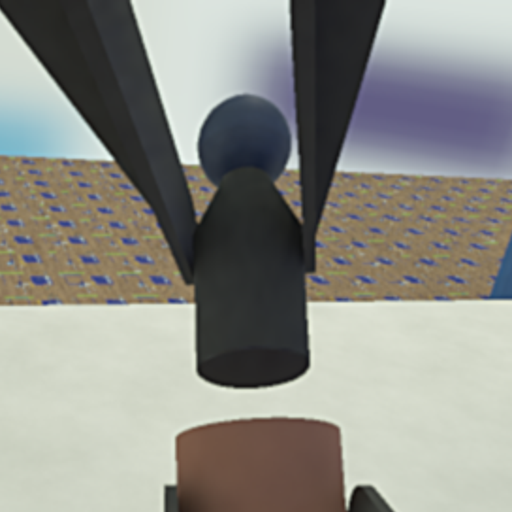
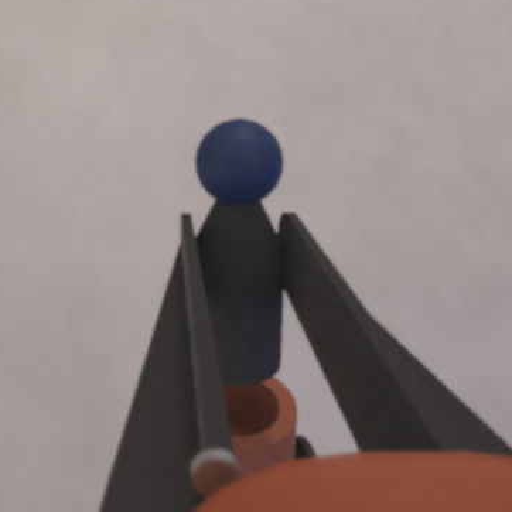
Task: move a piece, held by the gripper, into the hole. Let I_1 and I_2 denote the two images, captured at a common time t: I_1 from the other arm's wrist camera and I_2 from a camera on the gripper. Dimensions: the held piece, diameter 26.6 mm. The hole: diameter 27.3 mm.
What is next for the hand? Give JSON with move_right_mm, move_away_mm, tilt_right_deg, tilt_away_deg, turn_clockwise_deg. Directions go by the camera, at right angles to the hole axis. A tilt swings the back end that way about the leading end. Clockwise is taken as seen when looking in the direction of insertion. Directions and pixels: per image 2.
{"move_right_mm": 0.1, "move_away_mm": 0.0, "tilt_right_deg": 0, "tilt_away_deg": -5, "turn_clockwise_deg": 0}
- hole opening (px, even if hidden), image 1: (256, 435)
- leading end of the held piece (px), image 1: (252, 370)
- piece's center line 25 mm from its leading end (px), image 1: (249, 272)
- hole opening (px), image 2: (234, 402)
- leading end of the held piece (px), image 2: (235, 360)
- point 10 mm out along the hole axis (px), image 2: (234, 375)
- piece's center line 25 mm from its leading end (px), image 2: (236, 282)
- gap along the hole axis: 15 mm
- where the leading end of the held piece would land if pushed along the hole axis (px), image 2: (233, 402)
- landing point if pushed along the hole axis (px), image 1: (256, 436)
